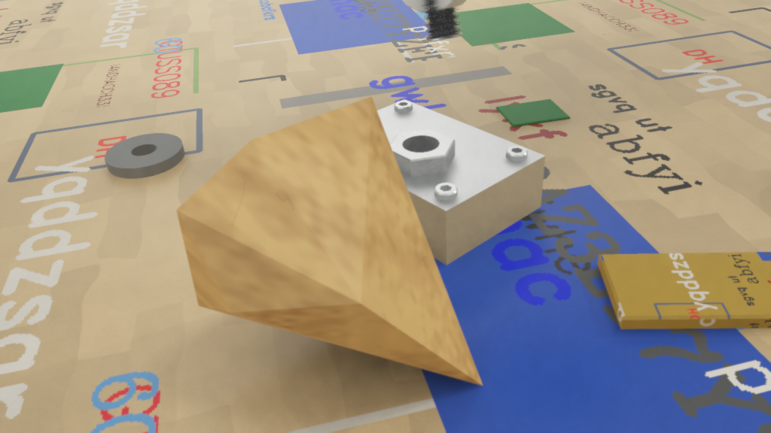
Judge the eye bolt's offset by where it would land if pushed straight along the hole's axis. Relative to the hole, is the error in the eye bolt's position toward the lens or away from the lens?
Away from the lens
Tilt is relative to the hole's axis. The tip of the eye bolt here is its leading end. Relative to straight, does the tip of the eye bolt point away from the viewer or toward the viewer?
toward
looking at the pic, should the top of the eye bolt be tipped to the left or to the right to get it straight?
right
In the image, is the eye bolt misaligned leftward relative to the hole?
No
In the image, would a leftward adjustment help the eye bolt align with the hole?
Yes
